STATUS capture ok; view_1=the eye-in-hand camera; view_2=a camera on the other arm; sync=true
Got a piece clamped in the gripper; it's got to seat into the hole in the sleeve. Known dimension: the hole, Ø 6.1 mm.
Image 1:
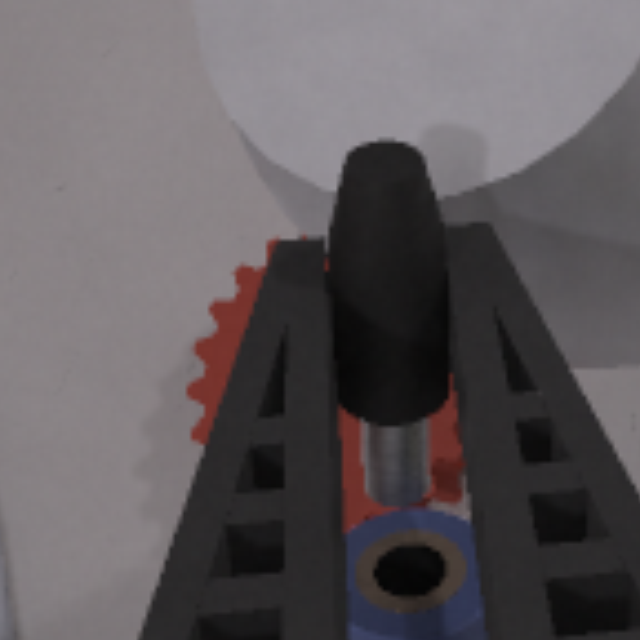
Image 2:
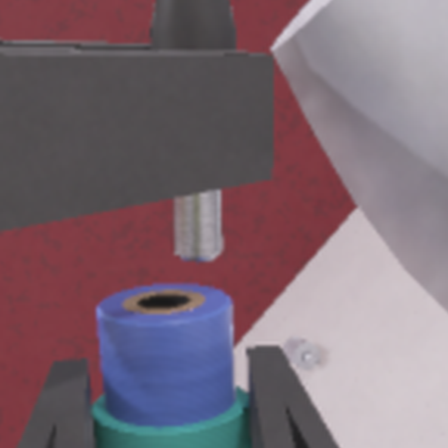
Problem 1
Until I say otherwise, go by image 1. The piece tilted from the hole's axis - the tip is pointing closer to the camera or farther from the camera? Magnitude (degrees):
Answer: 1° closer
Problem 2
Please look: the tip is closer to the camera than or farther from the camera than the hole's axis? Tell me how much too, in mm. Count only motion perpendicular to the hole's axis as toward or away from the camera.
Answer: 5 mm farther
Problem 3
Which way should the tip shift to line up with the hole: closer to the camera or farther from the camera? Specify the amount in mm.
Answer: 5 mm closer
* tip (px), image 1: (397, 492)
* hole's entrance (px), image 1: (410, 570)
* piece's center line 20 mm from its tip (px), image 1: (389, 298)
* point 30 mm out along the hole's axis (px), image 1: (385, 280)
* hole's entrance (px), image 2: (163, 301)
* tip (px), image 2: (197, 257)
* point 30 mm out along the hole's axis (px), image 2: (145, 29)
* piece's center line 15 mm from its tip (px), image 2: (195, 126)
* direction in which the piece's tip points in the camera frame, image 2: [0.00, 0.95, 0.31]
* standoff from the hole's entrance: 4 mm
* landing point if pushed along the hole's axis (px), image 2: (199, 292)
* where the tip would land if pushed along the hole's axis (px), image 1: (400, 528)
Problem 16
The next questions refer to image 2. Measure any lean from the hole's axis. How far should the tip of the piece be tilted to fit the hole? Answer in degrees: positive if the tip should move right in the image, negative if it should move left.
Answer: +2°
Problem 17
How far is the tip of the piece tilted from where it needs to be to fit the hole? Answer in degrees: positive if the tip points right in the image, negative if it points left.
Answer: -2°
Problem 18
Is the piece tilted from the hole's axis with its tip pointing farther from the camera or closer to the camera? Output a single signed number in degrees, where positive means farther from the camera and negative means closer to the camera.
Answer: 1
